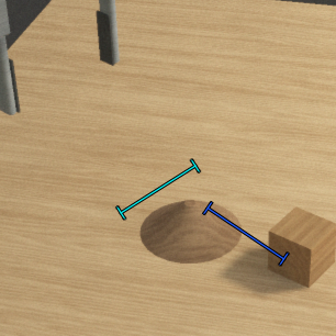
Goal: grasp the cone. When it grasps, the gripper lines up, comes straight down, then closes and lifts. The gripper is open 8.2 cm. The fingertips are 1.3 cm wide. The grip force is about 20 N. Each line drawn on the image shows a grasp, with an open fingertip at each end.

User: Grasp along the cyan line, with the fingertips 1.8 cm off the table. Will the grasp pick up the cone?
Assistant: No
